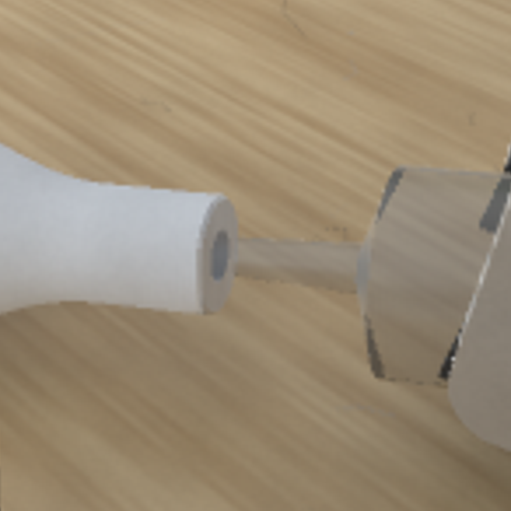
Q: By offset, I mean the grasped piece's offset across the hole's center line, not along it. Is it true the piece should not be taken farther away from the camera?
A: No
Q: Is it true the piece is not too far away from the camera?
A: Yes
